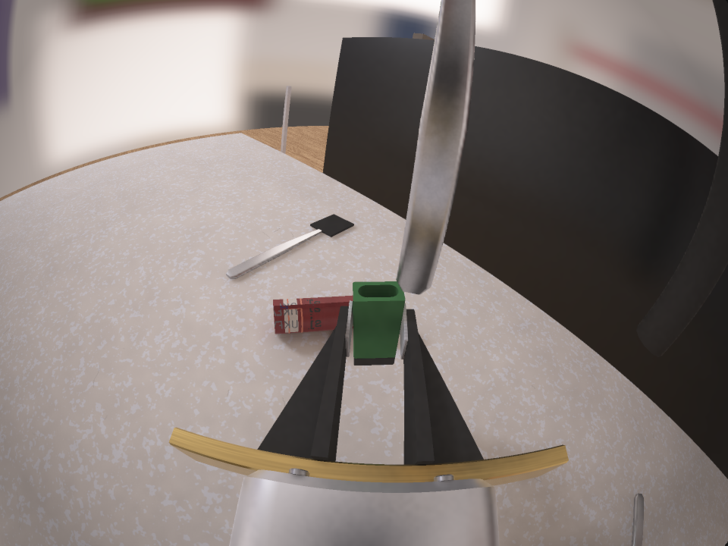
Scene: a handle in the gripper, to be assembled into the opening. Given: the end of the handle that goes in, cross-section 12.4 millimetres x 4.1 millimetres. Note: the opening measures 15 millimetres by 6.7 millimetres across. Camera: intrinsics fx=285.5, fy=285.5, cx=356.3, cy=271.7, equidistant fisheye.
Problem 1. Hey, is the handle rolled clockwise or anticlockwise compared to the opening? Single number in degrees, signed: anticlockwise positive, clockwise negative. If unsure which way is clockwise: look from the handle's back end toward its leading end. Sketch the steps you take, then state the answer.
Across its leading end, its midline runs from (401, 288) to (422, 292)
Matched to the opening, that would run from (401, 290) to (421, 291)
So it's rolled about 15° clockwise
So: -15

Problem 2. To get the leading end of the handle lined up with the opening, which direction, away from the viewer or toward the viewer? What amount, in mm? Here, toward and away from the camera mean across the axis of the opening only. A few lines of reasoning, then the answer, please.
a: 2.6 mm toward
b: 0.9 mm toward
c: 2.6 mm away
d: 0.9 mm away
Leading end at (411, 290), opening at (378, 290)
Gap along the axis ≈ 4.3 mm
Pushed straight in, it lands at (410, 299)
Its miss has a component of 4.8 px toward the viewer
Scale that way ≈ 1.88 px/mm
Offset = 4.8 / 1.88 = 2.6 mm
So: c

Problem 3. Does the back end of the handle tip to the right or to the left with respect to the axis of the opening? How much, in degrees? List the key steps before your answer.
Leading end at (411, 290)
50 mm back along its center line: (440, 147)
If it were straight, that would be at (431, 146)
The difference has a component of 9.3 px to the right
At about 3.82 px/mm, that's 9.3 / 3.82 = 2.4 mm
Its back end leans asin(2.4 / 50) = 3° that way, so its leading end points to the left
So: 3° right

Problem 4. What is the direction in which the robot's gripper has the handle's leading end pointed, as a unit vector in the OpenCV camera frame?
[-0.05, 0.78, 0.63]

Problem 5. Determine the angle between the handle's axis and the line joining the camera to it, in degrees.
49

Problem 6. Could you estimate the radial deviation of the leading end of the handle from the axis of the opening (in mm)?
12.1
